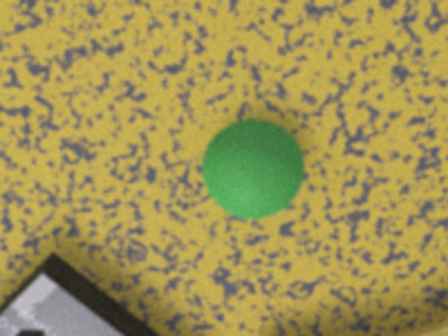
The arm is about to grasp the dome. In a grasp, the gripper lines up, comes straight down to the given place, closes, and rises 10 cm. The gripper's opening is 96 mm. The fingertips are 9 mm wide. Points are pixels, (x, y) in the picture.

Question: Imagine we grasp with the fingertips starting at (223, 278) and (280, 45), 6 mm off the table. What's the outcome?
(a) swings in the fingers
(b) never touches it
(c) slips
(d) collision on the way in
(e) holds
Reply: e
